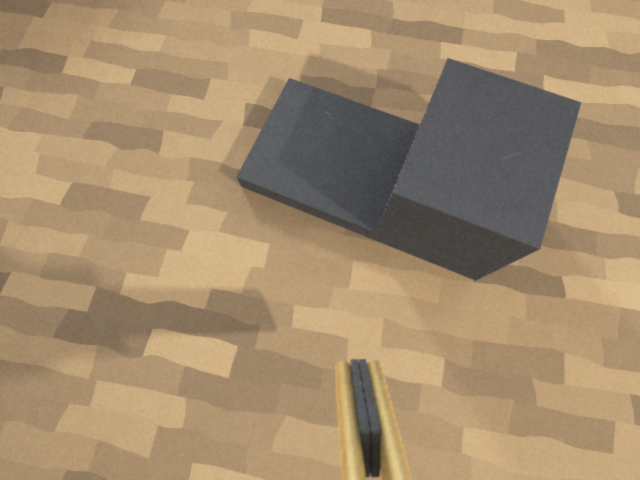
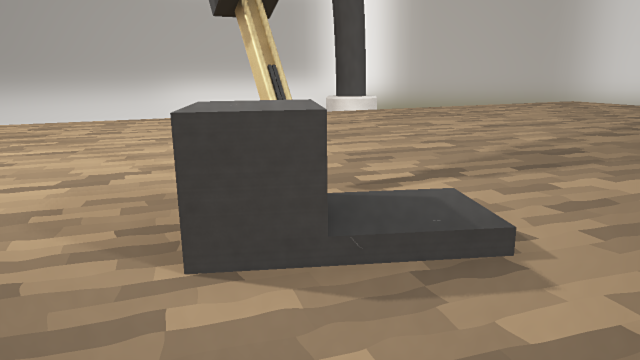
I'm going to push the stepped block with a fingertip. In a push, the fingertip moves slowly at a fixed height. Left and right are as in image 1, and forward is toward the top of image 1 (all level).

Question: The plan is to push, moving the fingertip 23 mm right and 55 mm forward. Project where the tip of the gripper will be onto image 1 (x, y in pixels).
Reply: (422, 204)

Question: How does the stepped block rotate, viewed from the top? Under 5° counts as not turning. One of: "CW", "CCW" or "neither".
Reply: neither

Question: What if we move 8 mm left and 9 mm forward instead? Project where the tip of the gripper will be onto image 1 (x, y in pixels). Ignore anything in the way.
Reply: (329, 346)

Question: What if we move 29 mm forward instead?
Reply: (356, 282)

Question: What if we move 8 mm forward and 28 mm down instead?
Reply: (351, 350)

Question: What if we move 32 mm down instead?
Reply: (350, 373)
